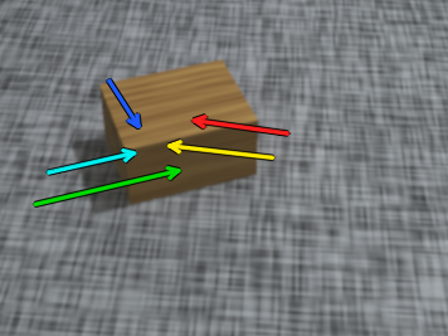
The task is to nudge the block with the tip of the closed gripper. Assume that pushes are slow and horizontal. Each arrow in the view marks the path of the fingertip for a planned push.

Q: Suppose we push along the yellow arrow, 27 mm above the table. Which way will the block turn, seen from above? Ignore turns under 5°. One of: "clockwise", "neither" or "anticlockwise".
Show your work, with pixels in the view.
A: The push goes from [272, 157] to [169, 145].
In the view, it goes mostly left.
The center of mass is at [177, 129]. Projected to the push's height, it's at [177, 115].
The push's line passes below the center of mass.
Pushing left, below the center of mass, turns it clockwise.
Answer: clockwise
